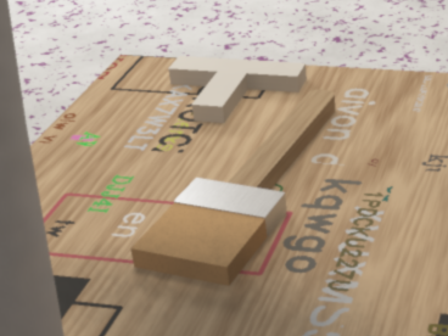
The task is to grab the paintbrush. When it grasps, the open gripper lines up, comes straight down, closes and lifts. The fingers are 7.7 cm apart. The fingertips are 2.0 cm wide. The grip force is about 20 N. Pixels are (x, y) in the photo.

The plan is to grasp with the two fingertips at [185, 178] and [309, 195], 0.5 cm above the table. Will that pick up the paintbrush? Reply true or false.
true
